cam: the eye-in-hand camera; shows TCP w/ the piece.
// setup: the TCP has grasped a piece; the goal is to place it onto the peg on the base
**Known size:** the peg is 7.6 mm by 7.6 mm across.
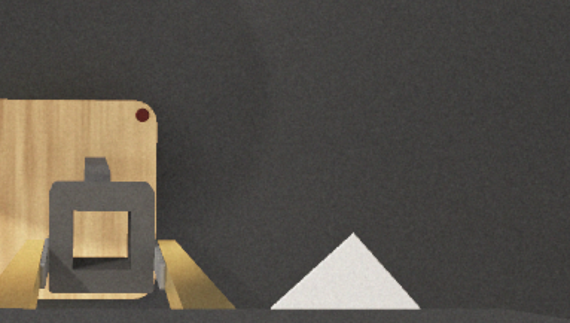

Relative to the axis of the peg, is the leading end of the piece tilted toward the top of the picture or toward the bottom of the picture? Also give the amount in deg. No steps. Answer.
0 deg
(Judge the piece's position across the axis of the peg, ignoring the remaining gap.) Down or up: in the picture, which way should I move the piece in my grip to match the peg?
up
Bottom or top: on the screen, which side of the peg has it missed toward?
bottom
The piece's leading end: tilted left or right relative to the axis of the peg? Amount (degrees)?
0 deg
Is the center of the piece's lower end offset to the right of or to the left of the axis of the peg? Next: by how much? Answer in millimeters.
0 mm
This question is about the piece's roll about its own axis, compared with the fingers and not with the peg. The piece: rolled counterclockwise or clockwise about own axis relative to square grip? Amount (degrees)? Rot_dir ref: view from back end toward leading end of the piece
0 deg
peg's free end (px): (97, 187)
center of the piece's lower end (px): (100, 229)
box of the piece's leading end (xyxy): [51, 180, 149, 278]
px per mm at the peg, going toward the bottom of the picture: 3.5
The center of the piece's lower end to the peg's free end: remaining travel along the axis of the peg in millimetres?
Can't tell exactly from nearly end-on: probably 15 to 35 mm. A side view would settle it.
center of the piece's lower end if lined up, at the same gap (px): (99, 199)
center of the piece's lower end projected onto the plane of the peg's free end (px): (98, 213)
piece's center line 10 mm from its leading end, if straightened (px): (101, 237)
